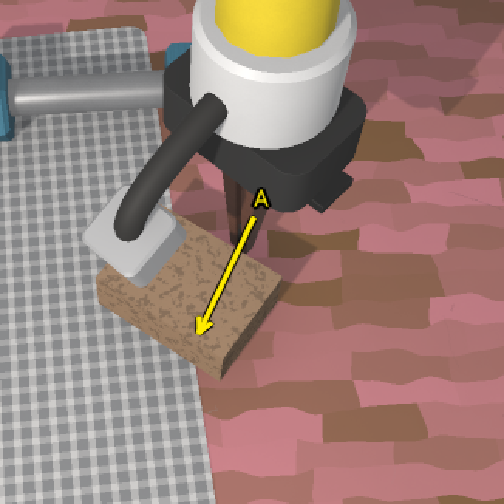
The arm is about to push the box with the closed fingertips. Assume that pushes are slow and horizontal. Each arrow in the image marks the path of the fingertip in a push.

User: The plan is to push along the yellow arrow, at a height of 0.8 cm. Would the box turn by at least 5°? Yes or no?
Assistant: Yes

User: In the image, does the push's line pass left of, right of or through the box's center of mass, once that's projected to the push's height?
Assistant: Right of it

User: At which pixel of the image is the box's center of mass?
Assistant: [188, 290]

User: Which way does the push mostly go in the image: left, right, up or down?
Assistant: down

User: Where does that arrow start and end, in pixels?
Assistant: From [253, 218] to [199, 332]
